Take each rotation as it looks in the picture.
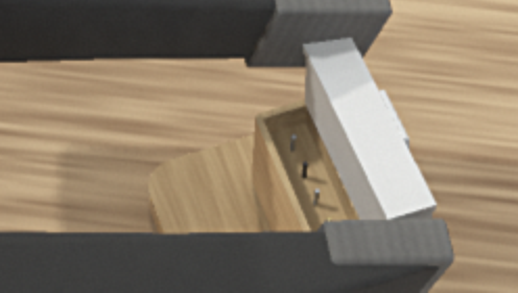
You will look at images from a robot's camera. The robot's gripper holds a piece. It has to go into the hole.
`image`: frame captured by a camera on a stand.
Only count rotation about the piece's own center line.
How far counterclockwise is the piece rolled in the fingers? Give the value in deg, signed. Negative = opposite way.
10
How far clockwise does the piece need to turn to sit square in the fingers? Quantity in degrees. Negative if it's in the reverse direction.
10
